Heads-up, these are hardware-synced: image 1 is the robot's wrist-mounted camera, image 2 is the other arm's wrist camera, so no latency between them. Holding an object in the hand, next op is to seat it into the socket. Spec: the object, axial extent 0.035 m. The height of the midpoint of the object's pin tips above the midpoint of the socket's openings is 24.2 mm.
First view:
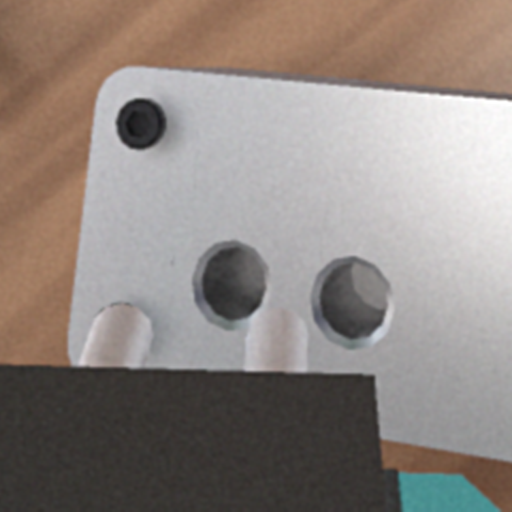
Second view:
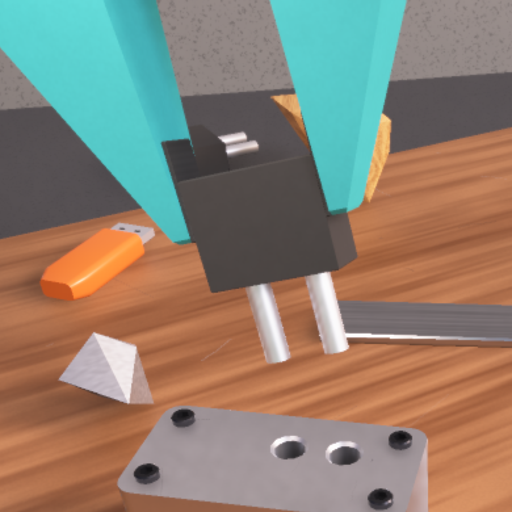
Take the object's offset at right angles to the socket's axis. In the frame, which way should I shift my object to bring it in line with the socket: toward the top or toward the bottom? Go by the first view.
bottom

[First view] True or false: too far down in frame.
False

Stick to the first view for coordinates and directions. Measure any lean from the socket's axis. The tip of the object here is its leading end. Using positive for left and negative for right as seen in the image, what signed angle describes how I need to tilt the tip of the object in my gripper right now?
-13°

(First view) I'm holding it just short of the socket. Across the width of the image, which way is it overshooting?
To the left.

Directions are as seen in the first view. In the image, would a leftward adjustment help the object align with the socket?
No

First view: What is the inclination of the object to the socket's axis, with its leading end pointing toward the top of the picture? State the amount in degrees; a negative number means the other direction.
17
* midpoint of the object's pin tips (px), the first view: (200, 336)
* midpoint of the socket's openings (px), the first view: (290, 293)
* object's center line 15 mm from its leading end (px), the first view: (176, 463)
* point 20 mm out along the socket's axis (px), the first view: (225, 339)
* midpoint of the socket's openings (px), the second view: (316, 450)
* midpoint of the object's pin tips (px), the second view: (307, 355)
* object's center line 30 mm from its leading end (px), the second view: (264, 194)
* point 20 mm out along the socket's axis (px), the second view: (307, 370)
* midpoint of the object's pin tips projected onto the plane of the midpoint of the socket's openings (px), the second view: (319, 453)
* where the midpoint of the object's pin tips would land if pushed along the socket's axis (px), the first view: (283, 281)
